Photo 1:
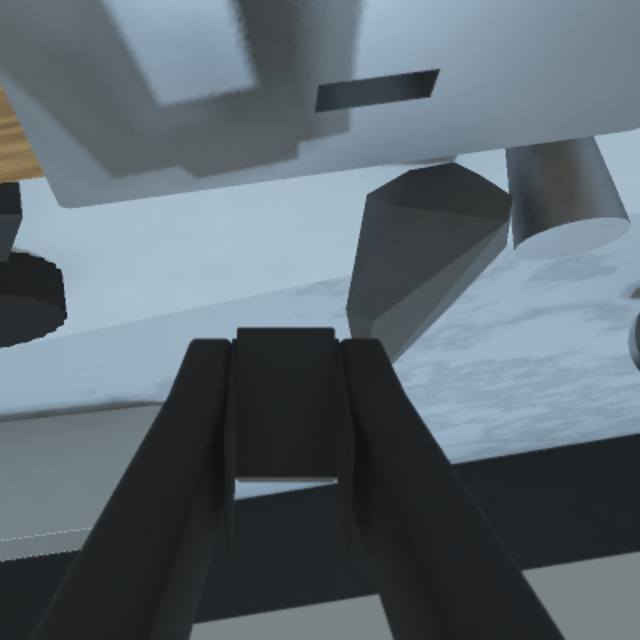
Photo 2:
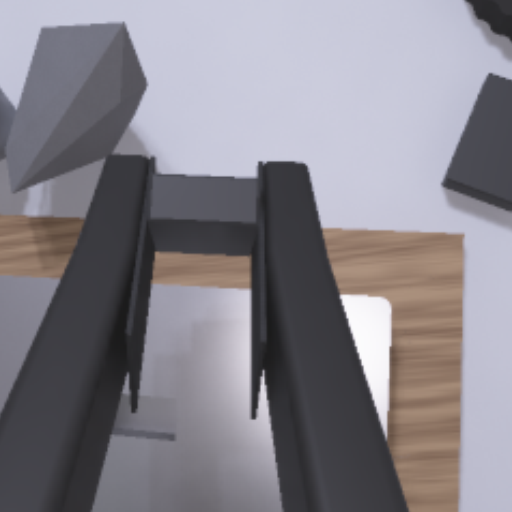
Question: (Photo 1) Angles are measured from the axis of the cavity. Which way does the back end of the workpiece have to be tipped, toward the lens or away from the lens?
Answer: Toward the lens

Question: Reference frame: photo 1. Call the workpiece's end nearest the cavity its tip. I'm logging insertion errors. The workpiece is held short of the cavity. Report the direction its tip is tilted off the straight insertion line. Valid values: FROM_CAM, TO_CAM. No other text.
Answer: TO_CAM

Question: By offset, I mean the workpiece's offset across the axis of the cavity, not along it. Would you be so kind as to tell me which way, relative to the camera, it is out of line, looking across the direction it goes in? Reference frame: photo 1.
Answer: Away from the camera

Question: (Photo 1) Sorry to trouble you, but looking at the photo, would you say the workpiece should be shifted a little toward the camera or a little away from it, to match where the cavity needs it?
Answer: toward

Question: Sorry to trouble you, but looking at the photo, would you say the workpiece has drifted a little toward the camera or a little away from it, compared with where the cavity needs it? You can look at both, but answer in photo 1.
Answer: away

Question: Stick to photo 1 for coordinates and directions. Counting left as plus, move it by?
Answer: -22.0 mm

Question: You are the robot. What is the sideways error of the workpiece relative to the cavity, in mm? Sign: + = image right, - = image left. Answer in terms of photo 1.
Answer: -22.0 mm

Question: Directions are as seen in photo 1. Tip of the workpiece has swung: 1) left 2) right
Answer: 2

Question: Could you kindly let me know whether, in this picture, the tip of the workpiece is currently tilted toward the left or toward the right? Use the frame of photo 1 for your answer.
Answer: The tip is tilted toward the right.
